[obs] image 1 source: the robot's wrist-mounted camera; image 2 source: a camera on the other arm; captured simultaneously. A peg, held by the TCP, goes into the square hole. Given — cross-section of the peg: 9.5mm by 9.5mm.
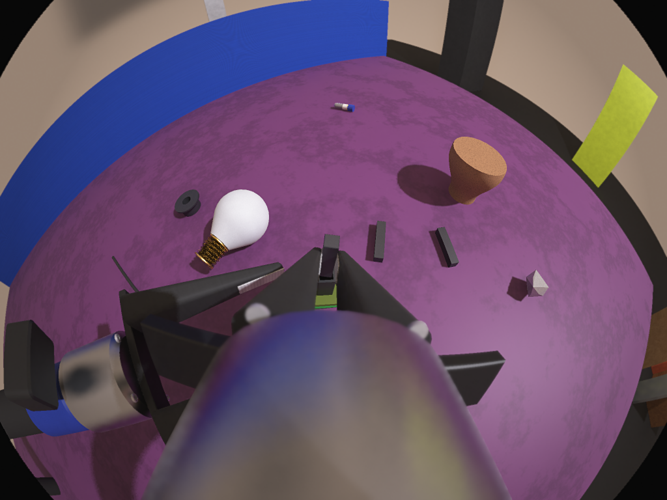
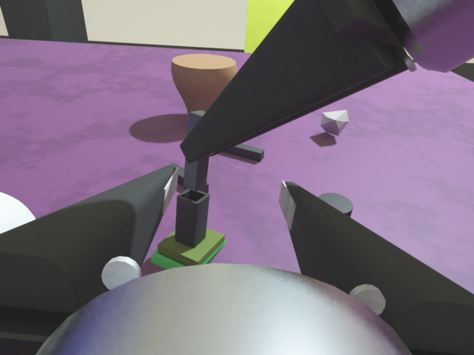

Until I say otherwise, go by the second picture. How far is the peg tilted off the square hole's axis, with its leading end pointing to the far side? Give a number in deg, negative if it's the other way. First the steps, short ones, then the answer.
If it were straight, the peg would be seen about 63° from end-on
It's seen about 63° from end-on
Its rear end leans 63 - 63 = 0°
Answer: 0
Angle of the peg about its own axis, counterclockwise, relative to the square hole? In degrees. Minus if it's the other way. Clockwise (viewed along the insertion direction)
-10
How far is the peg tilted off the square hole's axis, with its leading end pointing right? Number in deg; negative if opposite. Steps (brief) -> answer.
Leading end at (194, 187)
30 mm back along its center line: (199, 139)
If it were straight, that would be at (198, 139)
The difference has a component of 1.1 px right
At about 1.82 px/mm, that's 1.1 / 1.82 = 0.6 mm
Its rear end leans asin(0.6 / 30) = 1° that way, so its leading end points left
Answer: -1
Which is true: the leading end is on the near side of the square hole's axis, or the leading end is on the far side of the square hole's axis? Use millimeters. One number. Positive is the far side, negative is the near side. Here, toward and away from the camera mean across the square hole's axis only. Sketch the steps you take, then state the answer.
The second picture: leading end at (194, 187), square hole at (193, 195)
The first picture: leading end at (325, 271), square hole at (326, 273)
Let g be the gap along the axis, d the offset away from the second picture's camera, and s the offset to the right in the second picture
s ≈ 0.1 mm
In the second picture it looks 4.9 mm out along the axis: 0.88 g + 0.48 d = 4.9
In the first picture it looks -0.6 mm across the axis (right is positive): 0.72 d + 0.69 s = -0.6
Solving: g = 6.1 mm, d = -0.9 mm
Answer: -0.9
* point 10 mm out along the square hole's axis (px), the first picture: (327, 268)
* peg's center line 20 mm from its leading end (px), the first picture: (328, 259)
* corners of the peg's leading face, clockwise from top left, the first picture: (320, 265), (332, 266), (331, 277), (319, 276)
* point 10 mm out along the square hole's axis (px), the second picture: (194, 180)
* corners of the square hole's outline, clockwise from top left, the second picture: (180, 196), (191, 189), (205, 194), (196, 201)
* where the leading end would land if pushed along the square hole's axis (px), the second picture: (193, 196)
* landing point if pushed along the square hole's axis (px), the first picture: (325, 274)
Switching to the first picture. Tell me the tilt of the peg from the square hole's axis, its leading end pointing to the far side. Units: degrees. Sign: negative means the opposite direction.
0
